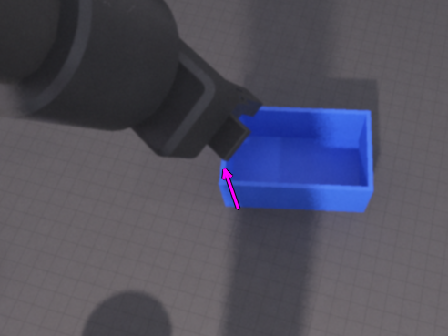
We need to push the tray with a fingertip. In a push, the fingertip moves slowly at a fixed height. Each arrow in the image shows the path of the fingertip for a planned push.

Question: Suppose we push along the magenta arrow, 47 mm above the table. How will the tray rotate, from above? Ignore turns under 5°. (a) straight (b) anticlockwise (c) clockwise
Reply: c
